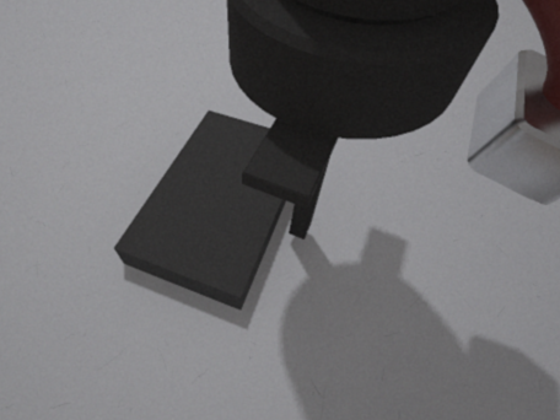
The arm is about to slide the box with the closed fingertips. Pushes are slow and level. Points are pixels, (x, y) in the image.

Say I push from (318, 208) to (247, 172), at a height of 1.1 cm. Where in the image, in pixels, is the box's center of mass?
(222, 196)

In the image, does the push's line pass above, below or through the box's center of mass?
Above it

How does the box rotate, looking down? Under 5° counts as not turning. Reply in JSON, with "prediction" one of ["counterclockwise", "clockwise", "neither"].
{"prediction": "counterclockwise"}
